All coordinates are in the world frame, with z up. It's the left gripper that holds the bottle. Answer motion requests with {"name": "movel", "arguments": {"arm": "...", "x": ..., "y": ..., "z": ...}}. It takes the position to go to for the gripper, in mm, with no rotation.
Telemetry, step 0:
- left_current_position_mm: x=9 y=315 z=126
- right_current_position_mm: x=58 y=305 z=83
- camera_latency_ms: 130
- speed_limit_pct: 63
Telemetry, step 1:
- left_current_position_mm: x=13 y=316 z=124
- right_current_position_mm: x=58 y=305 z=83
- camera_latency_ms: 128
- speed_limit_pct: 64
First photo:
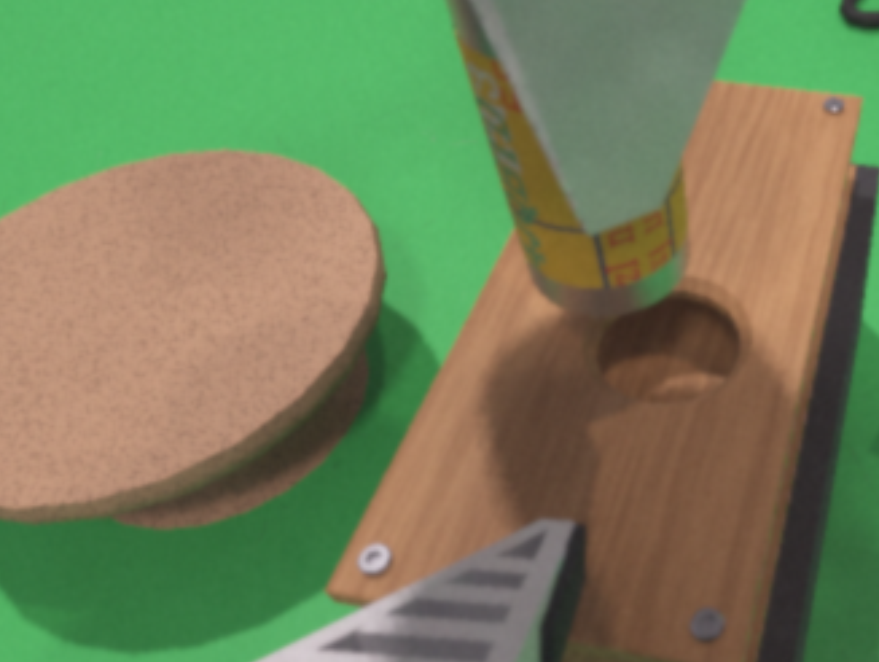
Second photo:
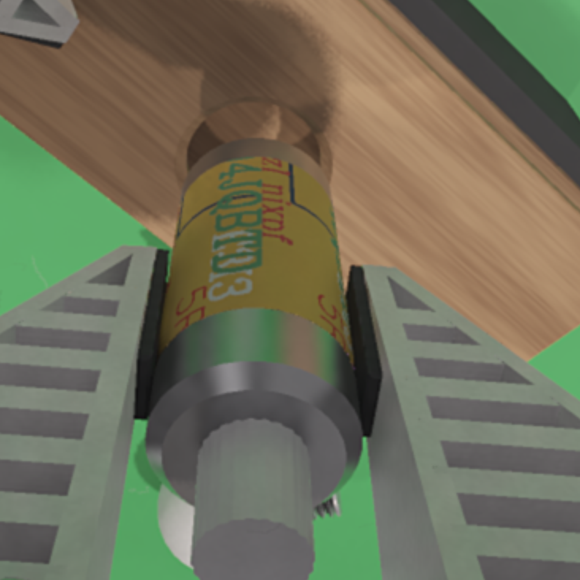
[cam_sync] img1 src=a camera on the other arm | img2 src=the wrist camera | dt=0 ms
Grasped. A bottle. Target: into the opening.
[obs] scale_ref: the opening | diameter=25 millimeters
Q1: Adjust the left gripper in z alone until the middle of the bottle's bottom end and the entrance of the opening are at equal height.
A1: {"name": "movel", "arguments": {"arm": "left", "x": 13, "y": 316, "z": 103}}

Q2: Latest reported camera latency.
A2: 128 ms

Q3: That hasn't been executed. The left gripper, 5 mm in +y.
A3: {"name": "movel", "arguments": {"arm": "left", "x": 13, "y": 321, "z": 124}}
